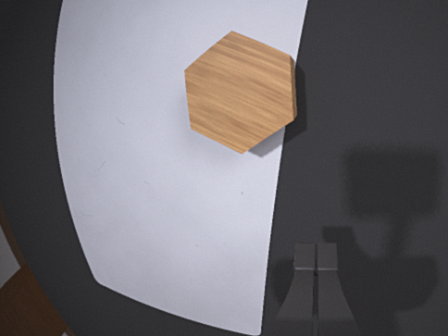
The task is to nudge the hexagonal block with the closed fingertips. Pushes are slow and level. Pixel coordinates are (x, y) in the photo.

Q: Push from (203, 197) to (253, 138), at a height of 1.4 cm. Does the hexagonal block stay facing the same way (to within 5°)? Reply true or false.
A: false
